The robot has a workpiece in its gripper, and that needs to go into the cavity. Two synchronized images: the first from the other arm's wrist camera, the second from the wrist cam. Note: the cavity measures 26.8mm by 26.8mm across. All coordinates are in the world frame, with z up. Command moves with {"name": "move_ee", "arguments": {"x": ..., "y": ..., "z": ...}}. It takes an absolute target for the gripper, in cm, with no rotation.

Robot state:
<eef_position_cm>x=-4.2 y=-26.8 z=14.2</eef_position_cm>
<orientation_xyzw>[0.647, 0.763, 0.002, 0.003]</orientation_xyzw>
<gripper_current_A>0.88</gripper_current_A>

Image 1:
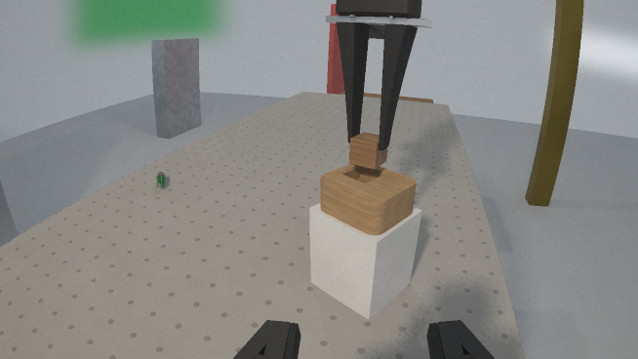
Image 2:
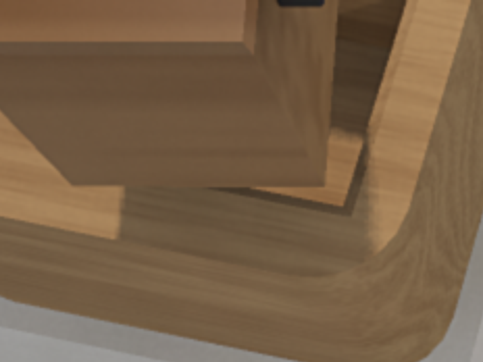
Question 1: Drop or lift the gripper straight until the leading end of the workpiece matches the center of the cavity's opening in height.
{"name": "move_ee", "arguments": {"x": -4.2, "y": -26.8, "z": 13.4}}

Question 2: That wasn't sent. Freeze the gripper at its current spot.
{"name": "move_ee", "arguments": {"x": -4.2, "y": -26.8, "z": 14.2}}
